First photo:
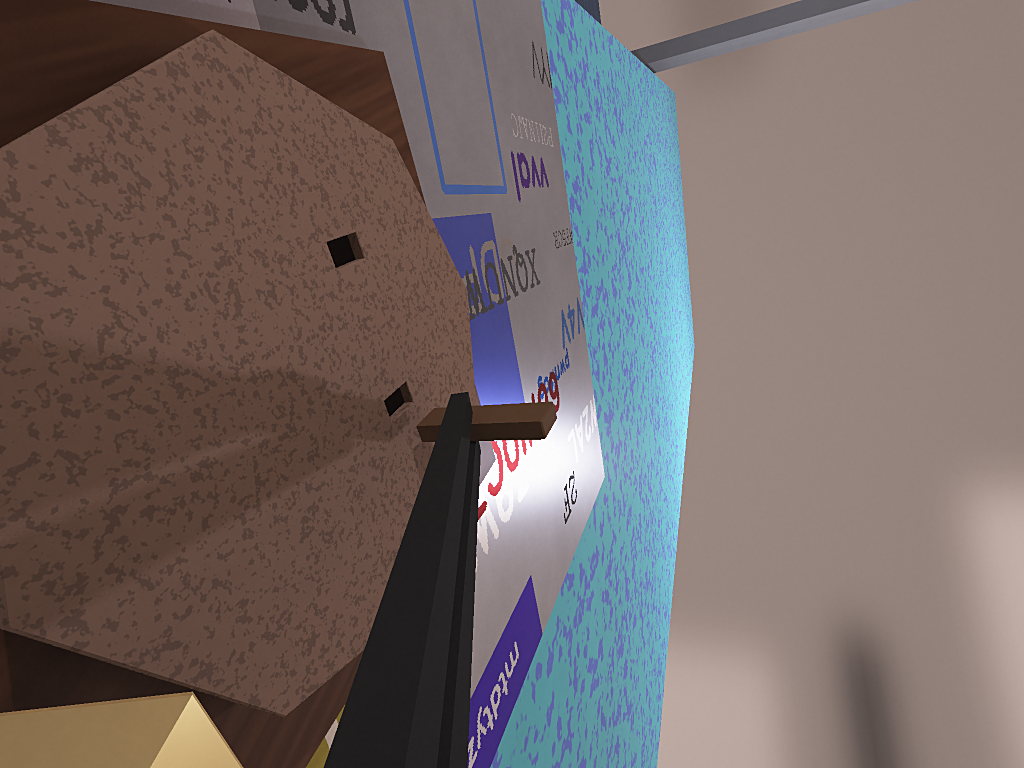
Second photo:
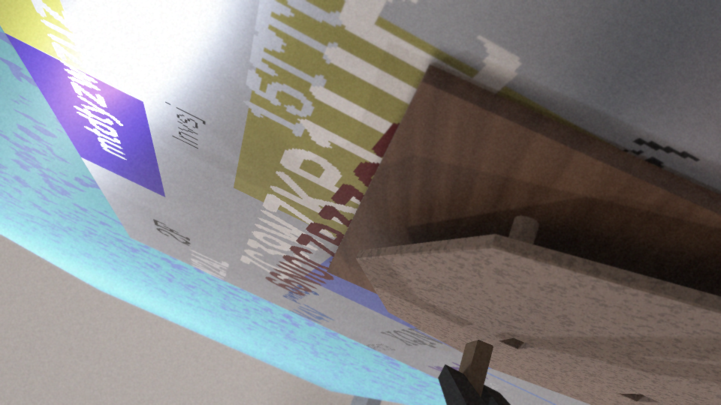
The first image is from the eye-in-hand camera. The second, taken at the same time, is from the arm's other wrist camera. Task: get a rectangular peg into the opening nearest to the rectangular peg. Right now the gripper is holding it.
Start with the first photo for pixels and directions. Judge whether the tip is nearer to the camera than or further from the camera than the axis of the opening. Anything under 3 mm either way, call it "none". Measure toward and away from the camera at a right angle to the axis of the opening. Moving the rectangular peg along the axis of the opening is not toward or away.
further

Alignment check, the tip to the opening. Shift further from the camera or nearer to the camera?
nearer

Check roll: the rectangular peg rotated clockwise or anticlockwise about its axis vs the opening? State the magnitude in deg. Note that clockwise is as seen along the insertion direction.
0.0 degrees

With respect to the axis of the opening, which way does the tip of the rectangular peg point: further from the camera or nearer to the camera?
further

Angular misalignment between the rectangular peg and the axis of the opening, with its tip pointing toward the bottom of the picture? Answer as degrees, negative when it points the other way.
0.8

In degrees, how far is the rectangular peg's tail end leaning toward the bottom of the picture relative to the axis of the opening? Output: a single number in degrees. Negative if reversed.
-0.8
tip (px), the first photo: (427, 424)
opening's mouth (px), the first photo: (399, 401)
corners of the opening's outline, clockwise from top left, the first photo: (384, 401), (406, 381), (413, 402), (392, 422)
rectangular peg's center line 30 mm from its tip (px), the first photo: (524, 421)
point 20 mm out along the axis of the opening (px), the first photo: (464, 398)
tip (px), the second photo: (479, 344)
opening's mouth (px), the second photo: (516, 344)
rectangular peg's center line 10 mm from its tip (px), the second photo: (471, 376)
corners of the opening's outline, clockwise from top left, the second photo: (499, 341), (514, 338), (534, 347), (517, 349)
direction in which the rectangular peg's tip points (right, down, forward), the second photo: [0.34, -0.86, 0.38]
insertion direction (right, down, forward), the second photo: [0.38, -0.86, 0.35]
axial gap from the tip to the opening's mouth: 3.7 mm
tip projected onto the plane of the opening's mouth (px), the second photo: (483, 332)
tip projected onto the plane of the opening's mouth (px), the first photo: (415, 425)

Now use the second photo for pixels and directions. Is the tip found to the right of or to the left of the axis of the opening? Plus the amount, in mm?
left, 10.1 mm

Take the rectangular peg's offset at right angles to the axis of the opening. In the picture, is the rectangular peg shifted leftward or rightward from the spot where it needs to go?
It's shifted leftward.
